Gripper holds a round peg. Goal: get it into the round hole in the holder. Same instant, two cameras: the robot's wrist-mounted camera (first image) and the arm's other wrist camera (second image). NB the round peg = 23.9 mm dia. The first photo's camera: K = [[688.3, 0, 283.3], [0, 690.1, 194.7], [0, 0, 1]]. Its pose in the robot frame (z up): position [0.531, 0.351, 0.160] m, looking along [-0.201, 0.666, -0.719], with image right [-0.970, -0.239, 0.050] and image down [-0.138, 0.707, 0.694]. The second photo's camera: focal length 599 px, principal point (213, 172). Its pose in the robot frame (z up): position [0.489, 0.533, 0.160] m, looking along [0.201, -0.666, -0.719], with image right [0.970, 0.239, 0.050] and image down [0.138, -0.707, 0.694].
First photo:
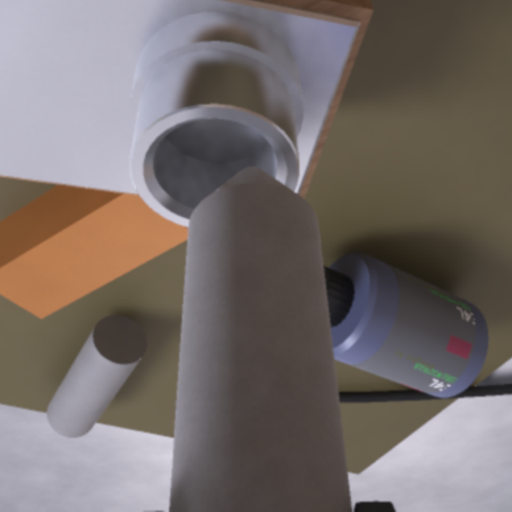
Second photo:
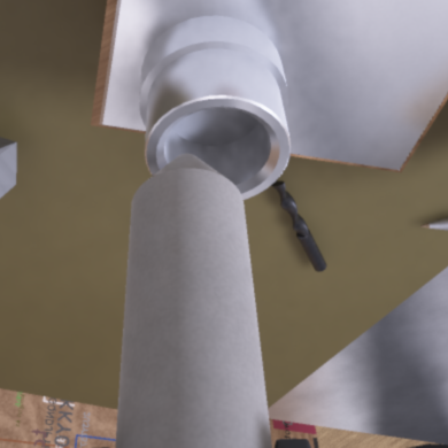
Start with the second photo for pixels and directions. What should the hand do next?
Move the round peg 0.0074 m right. Then push it straight in.
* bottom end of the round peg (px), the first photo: (252, 177)
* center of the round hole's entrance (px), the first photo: (215, 174)
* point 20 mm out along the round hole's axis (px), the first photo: (213, 249)
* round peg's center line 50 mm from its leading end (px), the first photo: (258, 409)
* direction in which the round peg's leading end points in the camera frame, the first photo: [-0.05, -0.69, 0.72]
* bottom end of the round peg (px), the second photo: (186, 162)
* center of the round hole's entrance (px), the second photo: (218, 155)
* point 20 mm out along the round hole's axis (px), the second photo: (223, 220)
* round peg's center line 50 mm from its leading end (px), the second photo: (191, 363)
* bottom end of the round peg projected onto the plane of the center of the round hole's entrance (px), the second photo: (186, 157)
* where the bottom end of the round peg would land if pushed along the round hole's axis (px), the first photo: (252, 171)
